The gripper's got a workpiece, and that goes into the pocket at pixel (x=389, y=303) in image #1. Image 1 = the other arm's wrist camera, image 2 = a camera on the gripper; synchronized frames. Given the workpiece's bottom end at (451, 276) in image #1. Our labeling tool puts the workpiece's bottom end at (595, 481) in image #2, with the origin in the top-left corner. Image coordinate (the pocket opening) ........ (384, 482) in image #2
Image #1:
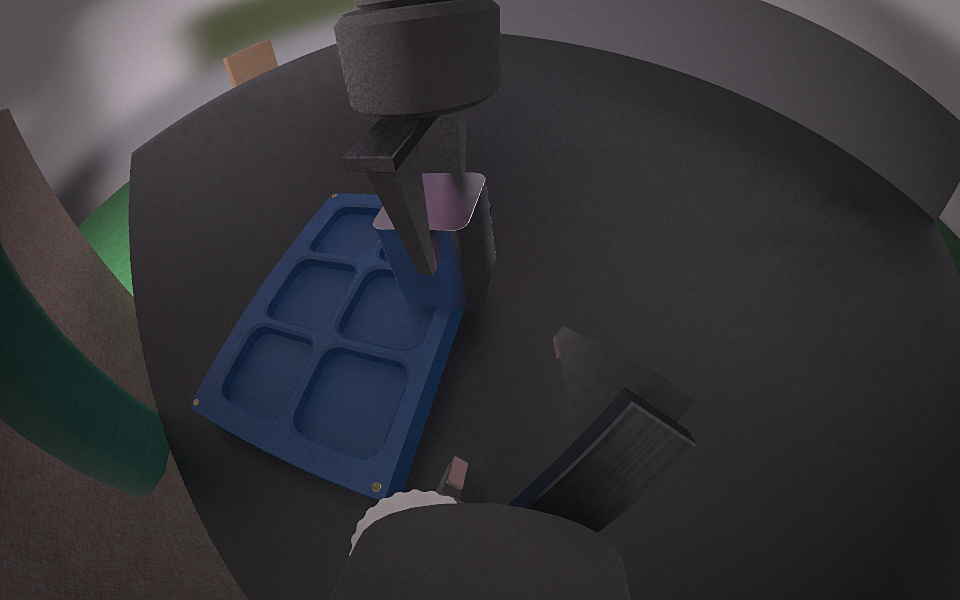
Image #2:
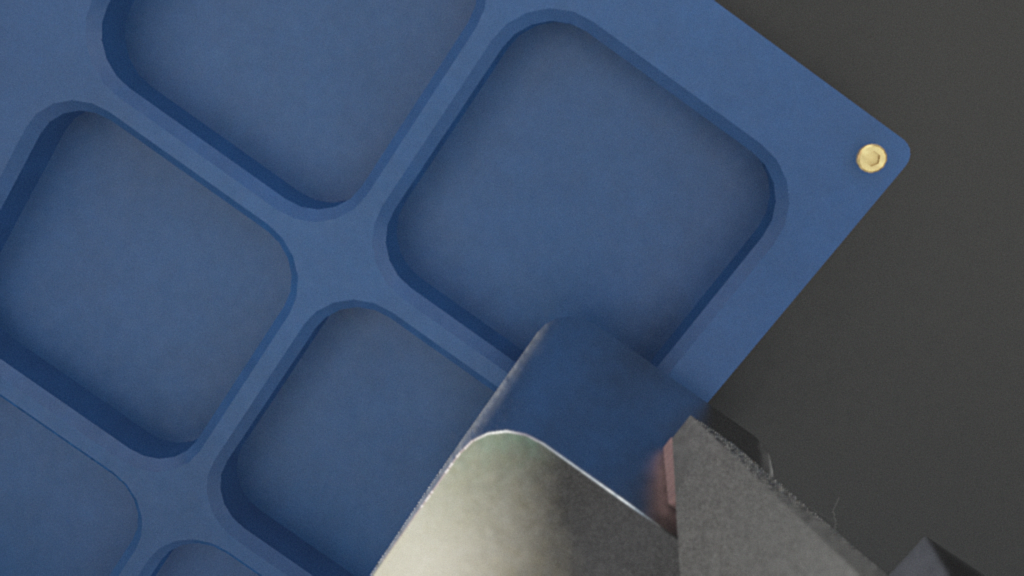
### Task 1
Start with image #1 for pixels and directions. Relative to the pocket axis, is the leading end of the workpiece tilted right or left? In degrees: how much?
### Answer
3° right
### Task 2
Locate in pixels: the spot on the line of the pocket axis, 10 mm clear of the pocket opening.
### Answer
(385, 293)
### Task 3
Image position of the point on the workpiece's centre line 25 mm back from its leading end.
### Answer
(443, 247)
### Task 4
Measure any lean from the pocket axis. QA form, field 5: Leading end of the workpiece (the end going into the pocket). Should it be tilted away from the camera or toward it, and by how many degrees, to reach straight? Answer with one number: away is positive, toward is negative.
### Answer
2°
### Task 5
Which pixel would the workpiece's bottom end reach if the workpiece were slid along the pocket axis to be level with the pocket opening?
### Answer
(451, 278)
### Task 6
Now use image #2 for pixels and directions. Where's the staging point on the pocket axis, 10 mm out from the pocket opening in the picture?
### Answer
(370, 505)
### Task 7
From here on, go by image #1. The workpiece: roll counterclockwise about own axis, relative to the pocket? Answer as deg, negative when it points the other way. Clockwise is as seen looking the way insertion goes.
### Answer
2
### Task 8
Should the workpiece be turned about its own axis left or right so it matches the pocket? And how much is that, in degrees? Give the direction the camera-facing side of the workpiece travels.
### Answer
2° left
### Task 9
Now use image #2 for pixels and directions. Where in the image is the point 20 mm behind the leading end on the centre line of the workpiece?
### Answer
(583, 528)
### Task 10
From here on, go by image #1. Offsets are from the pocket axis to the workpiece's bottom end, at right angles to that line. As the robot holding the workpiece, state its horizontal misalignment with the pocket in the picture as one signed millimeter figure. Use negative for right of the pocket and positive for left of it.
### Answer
-42 mm
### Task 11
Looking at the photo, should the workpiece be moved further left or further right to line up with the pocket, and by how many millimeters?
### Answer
Further left, 42 mm
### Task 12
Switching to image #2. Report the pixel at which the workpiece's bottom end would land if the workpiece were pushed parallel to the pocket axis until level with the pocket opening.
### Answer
(596, 477)
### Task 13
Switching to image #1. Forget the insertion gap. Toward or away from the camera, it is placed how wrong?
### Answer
Too far away from the camera
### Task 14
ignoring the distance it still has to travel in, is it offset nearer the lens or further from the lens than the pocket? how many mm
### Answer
further from the lens, 6 mm
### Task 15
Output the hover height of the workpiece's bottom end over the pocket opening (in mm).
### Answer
2
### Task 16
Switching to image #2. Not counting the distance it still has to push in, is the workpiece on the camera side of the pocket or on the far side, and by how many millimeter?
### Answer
On the camera side, 17 mm.
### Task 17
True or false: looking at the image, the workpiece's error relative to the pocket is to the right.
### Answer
True
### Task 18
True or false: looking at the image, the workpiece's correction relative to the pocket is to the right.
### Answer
False
